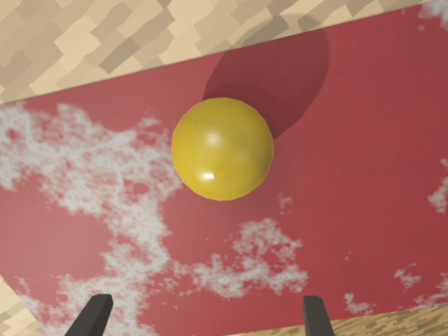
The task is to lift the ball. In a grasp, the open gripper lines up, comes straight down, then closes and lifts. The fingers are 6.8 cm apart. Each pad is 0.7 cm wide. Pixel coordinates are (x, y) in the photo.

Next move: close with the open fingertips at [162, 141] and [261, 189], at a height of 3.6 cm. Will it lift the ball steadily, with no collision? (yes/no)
yes
